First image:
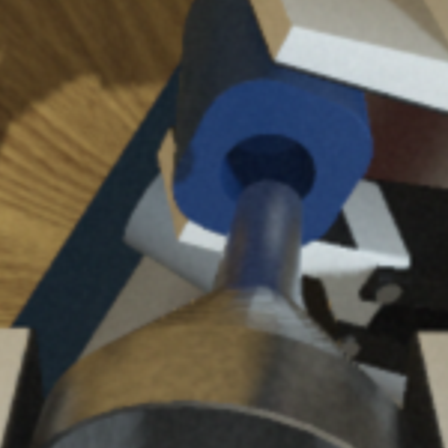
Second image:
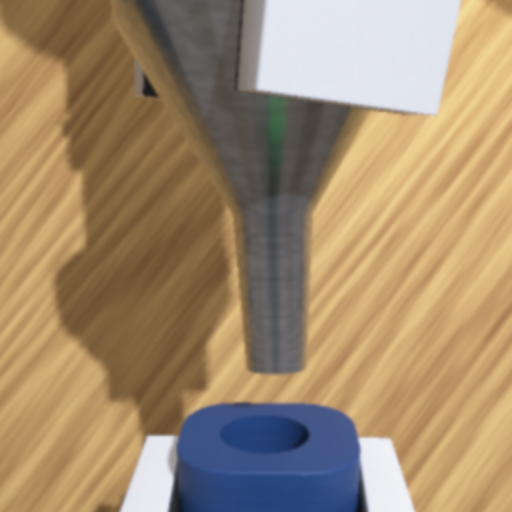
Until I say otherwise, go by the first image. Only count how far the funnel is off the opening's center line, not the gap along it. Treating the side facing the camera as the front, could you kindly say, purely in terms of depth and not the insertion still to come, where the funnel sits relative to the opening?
In front of it
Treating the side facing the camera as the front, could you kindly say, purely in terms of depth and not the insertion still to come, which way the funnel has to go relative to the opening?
Toward the back
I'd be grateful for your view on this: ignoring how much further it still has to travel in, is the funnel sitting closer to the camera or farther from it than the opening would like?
closer
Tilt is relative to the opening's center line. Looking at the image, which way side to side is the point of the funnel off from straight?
Right
